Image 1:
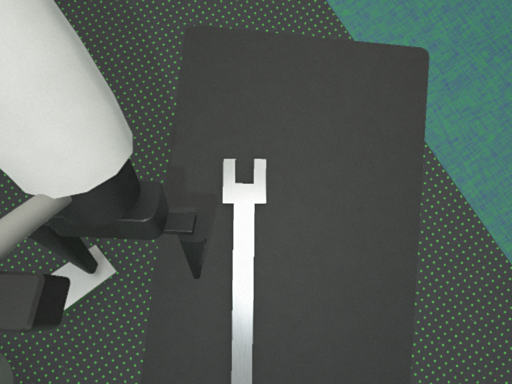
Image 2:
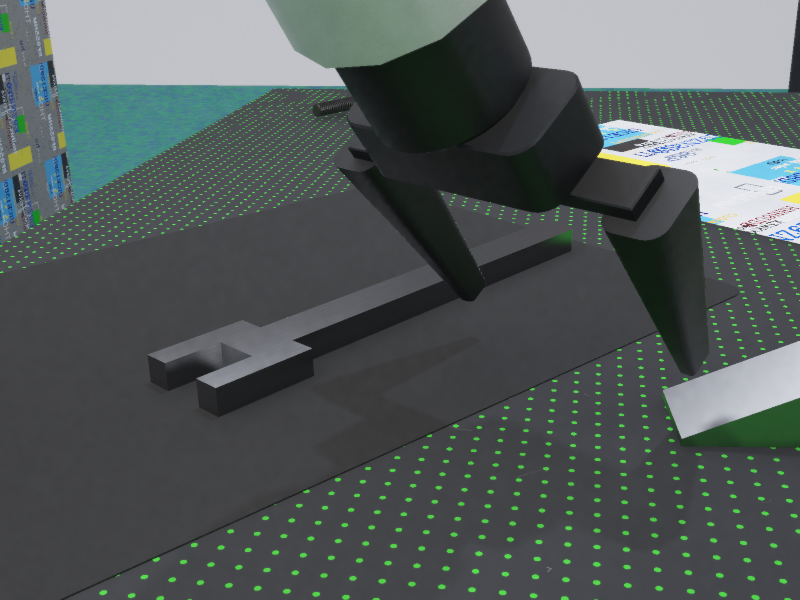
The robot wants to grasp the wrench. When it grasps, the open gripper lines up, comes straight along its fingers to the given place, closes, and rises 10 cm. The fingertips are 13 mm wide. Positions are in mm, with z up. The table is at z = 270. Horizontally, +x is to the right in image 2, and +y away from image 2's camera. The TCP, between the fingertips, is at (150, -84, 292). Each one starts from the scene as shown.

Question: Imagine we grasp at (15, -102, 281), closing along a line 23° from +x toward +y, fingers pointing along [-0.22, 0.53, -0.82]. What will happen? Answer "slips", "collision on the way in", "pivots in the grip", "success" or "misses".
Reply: slips

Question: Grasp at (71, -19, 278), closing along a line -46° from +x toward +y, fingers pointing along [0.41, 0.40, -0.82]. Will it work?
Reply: Yes

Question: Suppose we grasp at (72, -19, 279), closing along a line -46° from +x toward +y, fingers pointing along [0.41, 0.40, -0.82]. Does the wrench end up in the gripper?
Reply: Yes.

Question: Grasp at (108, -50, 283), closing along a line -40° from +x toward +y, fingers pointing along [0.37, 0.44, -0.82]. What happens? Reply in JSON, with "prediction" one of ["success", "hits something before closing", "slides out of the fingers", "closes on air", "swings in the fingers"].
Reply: {"prediction": "hits something before closing"}

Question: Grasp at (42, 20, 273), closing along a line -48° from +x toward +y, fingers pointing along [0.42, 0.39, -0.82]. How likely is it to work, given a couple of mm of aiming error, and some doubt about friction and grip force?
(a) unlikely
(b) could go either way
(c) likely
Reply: a

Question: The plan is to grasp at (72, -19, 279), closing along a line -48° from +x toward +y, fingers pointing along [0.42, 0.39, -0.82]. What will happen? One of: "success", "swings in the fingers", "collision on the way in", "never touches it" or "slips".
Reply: success

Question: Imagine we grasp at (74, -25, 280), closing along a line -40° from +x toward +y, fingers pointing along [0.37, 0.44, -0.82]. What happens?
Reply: It's held firmly, and lifts cleanly.

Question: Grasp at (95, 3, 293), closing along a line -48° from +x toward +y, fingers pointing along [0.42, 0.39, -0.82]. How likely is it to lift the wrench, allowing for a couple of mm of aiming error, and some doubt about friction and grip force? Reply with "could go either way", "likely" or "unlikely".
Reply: unlikely

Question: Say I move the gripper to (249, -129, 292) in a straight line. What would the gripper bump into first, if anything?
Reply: The solid steel wedge

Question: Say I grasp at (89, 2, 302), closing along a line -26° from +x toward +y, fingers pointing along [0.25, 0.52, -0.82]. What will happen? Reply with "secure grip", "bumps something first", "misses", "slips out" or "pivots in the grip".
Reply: misses

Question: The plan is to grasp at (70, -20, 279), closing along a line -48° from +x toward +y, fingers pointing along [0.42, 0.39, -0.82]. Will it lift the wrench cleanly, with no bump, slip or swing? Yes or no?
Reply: Yes

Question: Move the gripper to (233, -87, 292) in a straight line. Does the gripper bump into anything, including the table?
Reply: Yes

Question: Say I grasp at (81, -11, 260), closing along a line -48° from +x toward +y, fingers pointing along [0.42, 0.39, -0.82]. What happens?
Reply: A finger hits the table on the way in.
